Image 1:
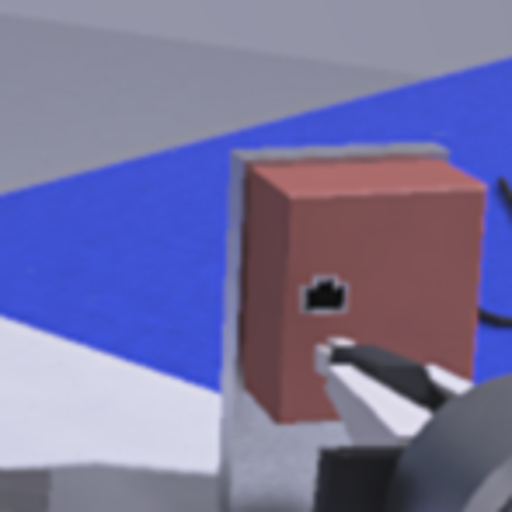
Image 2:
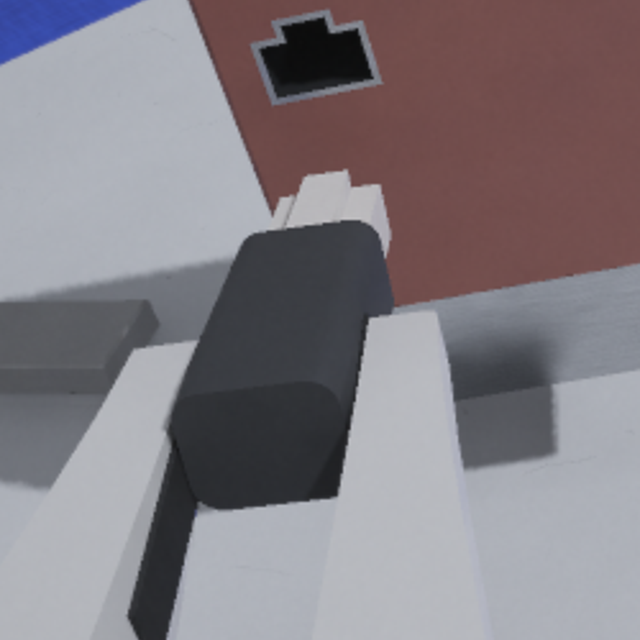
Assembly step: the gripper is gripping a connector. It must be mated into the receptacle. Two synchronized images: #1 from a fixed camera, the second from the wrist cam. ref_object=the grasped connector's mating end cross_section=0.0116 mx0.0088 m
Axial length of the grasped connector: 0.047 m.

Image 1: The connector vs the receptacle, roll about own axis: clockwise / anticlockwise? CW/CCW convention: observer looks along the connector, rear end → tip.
clockwise
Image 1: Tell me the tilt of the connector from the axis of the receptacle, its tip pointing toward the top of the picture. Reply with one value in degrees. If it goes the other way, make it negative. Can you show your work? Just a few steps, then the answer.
Tip at x=334, y=358
30 mm back along its center line: x=377, y=377
If it were straight, that would be at x=375, y=397
The difference has a component of 18.9 px toward the top of the picture
At about 3.59 px/mm, that's 18.9 / 3.59 = 5.3 mm
Its rear end leans asin(5.3 / 30) = 10° that way, so its tip points toward the bottom of the picture
So: -10
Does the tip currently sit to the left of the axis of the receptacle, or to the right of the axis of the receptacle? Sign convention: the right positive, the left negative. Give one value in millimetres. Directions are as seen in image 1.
-0.6
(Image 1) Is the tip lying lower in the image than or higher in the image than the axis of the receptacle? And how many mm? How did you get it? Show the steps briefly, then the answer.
Tip at x=334, y=358, receptacle at x=324, y=298
Gap along the axis ≈ 11.3 mm
Pushed straight in, it lands at x=319, y=345
Its miss has a component of 46.5 px toward the bottom of the picture
Scale that way ≈ 3.35 px/mm
Offset = 46.5 / 3.35 = 13.9 mm
So: lower, 13.9 mm
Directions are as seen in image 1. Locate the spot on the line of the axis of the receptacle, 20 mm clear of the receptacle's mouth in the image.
x=350, y=321
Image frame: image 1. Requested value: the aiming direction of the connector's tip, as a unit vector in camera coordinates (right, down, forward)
[-0.17, -0.07, 0.98]
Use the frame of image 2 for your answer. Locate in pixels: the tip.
x=336, y=215
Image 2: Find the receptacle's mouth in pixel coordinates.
x=316, y=63
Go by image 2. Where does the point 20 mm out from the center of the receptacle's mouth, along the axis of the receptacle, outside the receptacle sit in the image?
x=296, y=156
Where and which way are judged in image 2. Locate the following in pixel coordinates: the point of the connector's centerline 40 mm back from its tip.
x=277, y=405
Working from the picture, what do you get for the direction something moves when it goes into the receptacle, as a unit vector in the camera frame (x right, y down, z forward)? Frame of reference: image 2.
[0.00, -0.58, 0.82]
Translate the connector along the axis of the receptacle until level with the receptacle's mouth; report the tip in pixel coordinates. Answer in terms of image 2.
x=345, y=162
